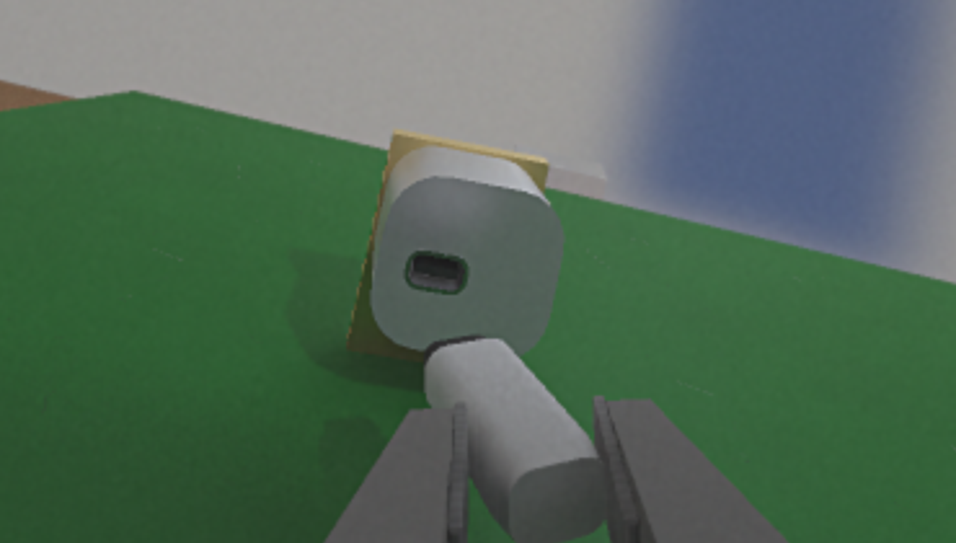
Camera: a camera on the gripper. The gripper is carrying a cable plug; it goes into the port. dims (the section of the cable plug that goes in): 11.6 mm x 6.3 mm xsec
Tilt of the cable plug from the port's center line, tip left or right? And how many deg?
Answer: left, 12°
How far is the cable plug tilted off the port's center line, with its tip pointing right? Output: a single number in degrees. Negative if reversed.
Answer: -12
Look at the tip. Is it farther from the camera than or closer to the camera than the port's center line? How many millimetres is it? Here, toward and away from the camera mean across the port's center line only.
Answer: farther, 2.8 mm
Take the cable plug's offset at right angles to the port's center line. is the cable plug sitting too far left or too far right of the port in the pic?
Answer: too far right
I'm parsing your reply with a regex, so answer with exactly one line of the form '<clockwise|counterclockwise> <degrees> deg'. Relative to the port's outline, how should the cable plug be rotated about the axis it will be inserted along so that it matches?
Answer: clockwise 14 deg
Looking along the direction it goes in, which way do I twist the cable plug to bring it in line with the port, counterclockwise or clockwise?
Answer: Twist it 14° clockwise.
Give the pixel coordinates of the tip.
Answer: (456, 355)
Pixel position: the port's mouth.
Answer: (436, 272)
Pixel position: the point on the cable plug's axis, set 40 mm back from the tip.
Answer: (542, 477)
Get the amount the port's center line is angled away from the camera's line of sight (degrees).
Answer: 19°
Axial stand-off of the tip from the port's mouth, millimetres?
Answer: 34.3 mm
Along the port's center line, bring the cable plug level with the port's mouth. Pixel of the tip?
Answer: (443, 284)
